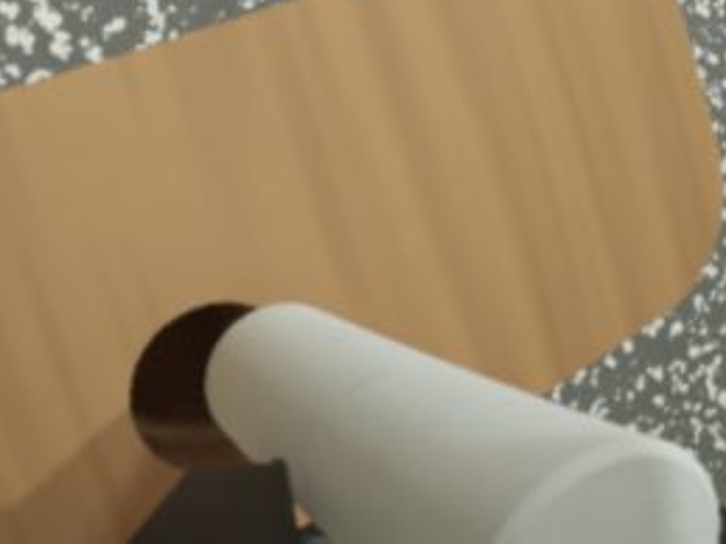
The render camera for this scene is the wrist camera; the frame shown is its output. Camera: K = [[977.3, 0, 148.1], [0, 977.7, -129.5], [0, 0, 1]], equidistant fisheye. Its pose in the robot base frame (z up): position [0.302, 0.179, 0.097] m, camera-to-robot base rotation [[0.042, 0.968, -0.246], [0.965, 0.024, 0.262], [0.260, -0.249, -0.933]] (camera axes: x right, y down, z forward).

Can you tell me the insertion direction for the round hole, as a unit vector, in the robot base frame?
[0.00, 0.00, -1.00]
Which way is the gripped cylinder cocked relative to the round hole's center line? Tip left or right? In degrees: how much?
Right, 5.0°
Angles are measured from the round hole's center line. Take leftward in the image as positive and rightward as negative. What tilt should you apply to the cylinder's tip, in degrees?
5.0°
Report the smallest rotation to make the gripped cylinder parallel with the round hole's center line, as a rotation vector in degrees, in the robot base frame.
[-5, 2, 0]
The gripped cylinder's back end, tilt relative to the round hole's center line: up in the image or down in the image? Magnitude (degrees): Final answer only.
Up, 1.3°
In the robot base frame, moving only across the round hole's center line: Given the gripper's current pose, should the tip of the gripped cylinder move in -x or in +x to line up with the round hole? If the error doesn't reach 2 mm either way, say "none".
none
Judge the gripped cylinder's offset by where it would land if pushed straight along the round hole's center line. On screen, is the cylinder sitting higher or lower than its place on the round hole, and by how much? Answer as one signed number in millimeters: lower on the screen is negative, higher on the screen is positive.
+1.6 mm
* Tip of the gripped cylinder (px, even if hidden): [280, 377]
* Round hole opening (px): [220, 390]
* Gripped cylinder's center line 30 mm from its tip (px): [460, 495]
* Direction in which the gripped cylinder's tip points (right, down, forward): [-0.17, 0.28, 0.95]
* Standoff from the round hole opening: 3.4 mm
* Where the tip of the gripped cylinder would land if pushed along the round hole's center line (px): [264, 368]
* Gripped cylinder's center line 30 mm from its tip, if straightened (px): [504, 496]
